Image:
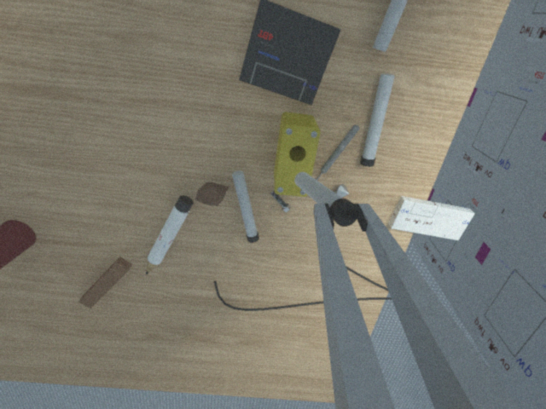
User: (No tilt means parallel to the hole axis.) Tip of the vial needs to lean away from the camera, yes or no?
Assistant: No

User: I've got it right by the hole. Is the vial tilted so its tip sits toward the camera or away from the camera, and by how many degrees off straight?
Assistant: Tip away from the camera, 9°

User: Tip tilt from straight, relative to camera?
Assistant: 9° away from the camera.

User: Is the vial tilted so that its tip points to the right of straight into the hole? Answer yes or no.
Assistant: no

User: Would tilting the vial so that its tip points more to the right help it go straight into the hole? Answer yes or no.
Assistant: yes

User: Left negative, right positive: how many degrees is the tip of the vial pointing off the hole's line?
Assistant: -14°

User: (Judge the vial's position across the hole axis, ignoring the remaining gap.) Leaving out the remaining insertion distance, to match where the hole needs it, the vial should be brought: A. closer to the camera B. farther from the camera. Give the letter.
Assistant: A
